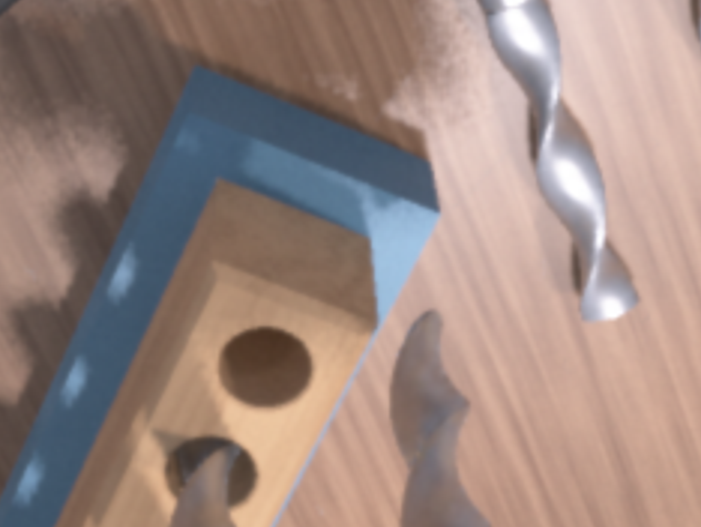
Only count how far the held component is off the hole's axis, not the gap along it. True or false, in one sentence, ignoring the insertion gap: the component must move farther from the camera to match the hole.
True, it must move farther from the camera.
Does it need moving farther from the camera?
Yes.
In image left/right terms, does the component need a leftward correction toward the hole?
Yes
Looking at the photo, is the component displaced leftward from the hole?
No
